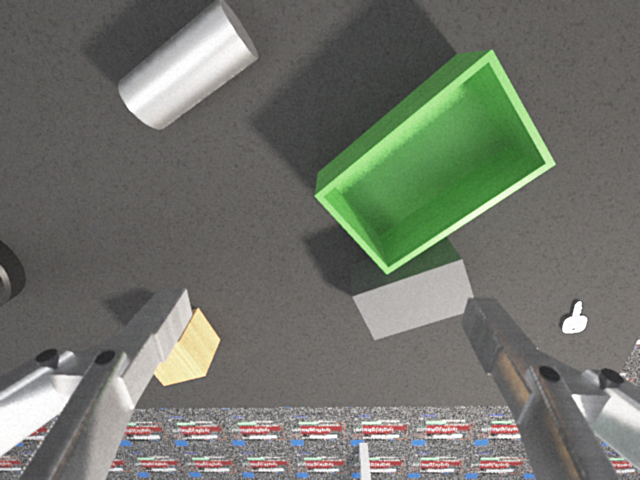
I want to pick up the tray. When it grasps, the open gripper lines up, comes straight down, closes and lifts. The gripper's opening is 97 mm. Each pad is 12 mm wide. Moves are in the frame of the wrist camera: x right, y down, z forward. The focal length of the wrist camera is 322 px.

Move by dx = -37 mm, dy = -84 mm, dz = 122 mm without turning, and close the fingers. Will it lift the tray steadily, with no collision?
No.

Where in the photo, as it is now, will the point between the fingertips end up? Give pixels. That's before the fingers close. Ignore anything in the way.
[271, 156]

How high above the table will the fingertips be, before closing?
23 mm
